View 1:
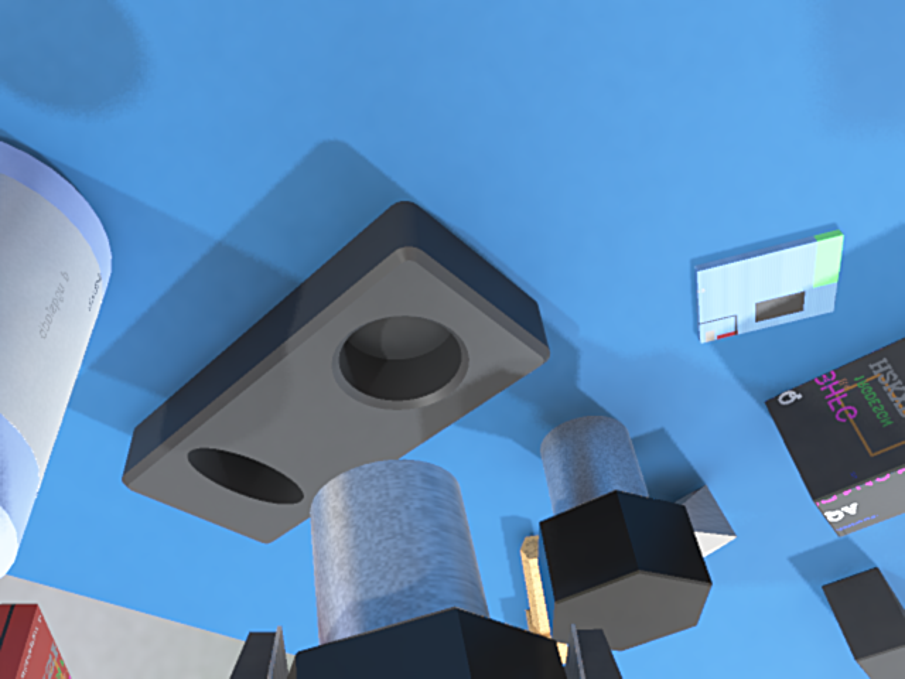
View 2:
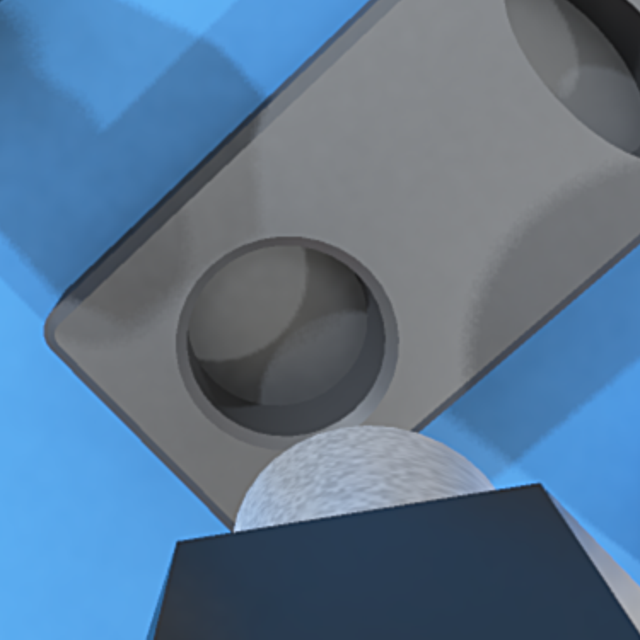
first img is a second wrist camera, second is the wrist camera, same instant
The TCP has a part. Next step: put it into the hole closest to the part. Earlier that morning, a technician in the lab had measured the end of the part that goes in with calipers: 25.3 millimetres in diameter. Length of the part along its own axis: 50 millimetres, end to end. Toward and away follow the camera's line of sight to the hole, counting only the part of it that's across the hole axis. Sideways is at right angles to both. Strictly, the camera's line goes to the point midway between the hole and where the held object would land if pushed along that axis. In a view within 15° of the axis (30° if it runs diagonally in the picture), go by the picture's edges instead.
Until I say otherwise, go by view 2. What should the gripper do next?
Tilt the part's rear end 5° right, pivoting on its leading end. Move the part 9.9 mm closer to the camera. Then push it straight in.
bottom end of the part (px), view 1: (386, 505)
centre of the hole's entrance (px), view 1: (400, 365)
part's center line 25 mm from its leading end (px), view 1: (408, 652)
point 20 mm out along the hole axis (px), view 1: (405, 441)
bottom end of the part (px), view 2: (372, 559)
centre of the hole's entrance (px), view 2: (286, 345)
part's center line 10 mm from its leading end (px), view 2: (384, 620)
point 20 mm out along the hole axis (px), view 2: (304, 392)
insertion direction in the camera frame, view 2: [0.07, -0.14, 0.99]
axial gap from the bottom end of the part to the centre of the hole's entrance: 40.2 mm
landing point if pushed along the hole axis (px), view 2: (314, 412)
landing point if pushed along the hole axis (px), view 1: (380, 336)
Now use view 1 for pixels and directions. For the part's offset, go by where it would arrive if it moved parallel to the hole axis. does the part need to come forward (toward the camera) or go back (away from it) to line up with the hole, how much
back, 9.1 mm
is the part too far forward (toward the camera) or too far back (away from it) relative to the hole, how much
too far forward, 9.1 mm
